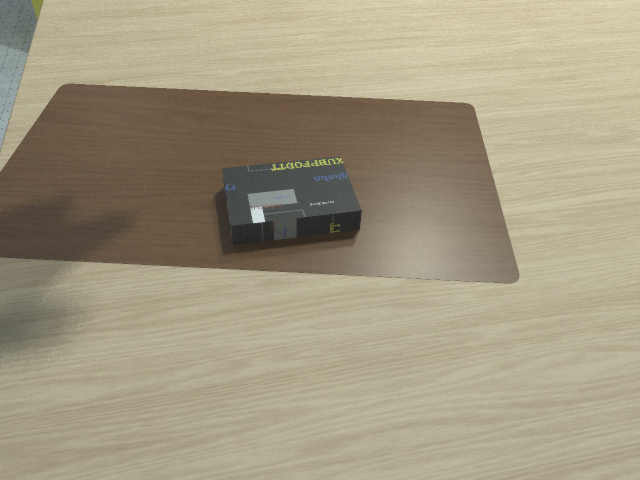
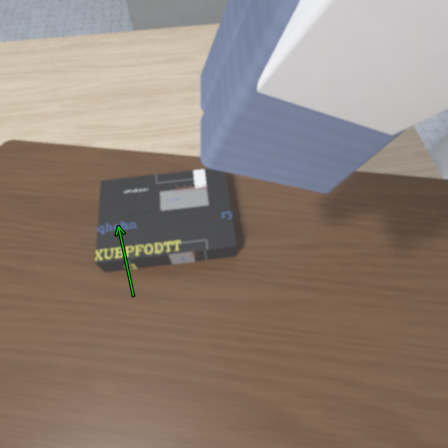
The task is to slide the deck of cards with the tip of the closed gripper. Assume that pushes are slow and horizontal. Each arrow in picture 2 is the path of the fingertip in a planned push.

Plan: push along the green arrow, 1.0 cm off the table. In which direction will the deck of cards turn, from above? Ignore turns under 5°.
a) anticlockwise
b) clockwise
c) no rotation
b
